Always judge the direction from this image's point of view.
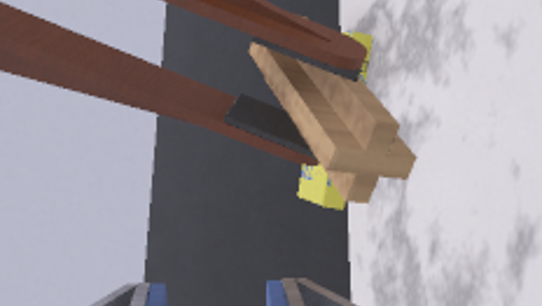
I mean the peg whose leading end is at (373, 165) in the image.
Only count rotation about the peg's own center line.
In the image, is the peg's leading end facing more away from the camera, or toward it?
Toward
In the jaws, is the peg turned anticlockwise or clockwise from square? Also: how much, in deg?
0°
